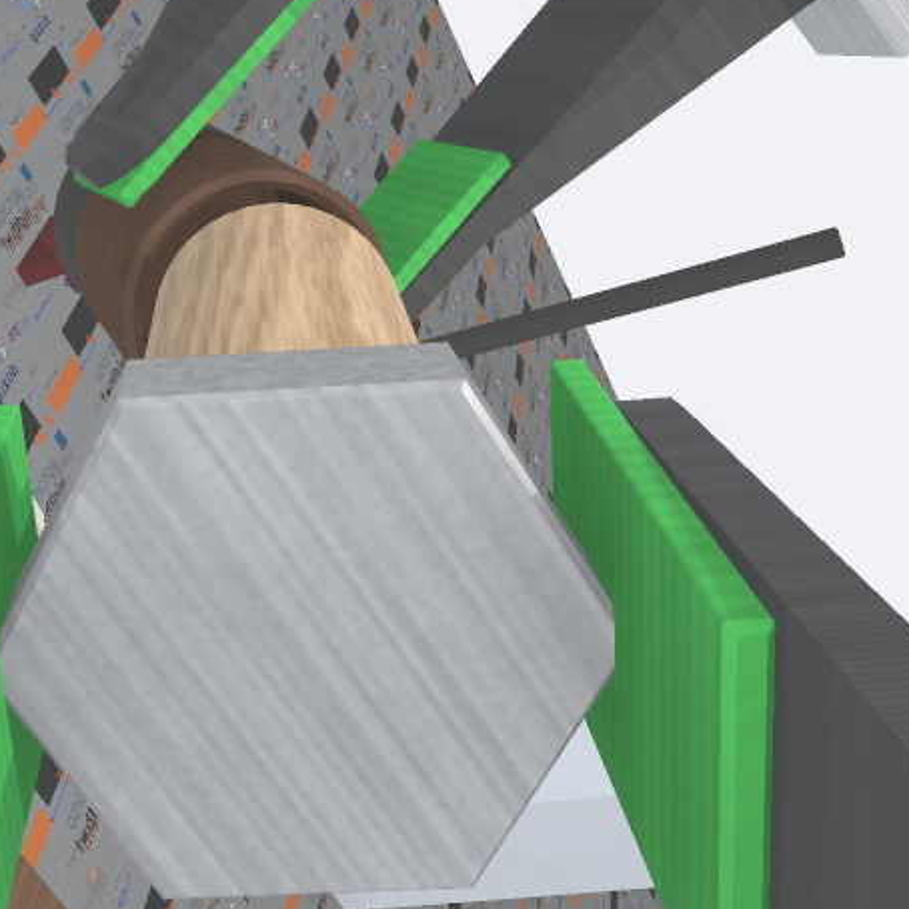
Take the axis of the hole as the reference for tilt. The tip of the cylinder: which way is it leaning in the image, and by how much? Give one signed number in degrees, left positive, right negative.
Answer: -16°
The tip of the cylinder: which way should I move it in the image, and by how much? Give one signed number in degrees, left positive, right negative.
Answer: 16°
